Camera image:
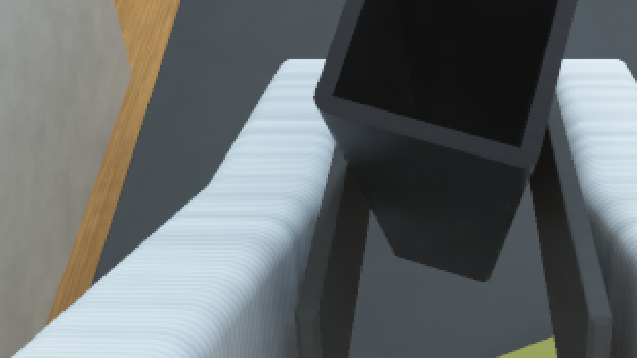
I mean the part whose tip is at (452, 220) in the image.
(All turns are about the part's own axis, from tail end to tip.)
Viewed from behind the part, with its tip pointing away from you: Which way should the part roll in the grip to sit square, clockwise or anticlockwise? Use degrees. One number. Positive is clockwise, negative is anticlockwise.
-15.7
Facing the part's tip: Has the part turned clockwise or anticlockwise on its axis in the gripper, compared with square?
anticlockwise
